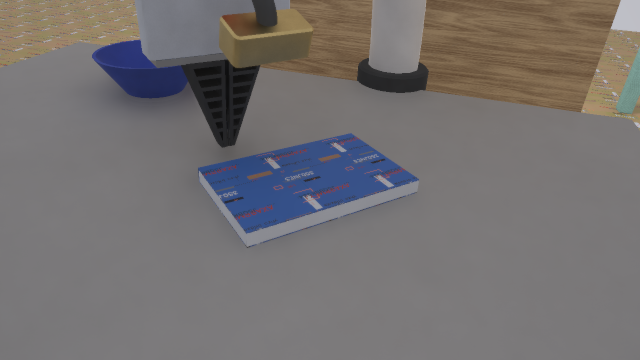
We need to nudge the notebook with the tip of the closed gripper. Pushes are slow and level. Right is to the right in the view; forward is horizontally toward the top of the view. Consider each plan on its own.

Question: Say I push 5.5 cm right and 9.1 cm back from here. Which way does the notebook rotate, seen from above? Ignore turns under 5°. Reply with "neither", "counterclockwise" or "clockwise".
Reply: counterclockwise

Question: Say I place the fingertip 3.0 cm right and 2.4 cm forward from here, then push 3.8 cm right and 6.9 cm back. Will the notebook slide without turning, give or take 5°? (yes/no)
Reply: yes

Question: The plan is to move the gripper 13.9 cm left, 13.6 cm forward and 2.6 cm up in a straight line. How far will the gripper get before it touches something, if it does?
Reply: About 12.0 cm

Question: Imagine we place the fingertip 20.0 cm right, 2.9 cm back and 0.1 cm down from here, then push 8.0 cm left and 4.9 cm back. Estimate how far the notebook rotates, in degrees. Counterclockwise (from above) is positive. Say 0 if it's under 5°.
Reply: -16

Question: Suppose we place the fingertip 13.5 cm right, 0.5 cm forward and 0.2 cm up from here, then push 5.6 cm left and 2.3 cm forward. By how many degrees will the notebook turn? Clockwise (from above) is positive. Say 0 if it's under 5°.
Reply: -20

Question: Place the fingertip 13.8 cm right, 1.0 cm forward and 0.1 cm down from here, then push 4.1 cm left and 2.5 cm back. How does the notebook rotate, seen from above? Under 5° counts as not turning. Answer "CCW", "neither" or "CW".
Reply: CCW

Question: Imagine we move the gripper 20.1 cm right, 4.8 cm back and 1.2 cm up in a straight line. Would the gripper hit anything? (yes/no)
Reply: yes

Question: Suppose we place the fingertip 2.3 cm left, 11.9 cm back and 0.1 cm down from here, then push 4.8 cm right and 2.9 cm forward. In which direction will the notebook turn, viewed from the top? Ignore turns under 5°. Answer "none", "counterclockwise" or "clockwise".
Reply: none

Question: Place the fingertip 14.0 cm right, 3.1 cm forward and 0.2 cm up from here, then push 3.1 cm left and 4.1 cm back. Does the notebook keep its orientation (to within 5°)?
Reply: Yes
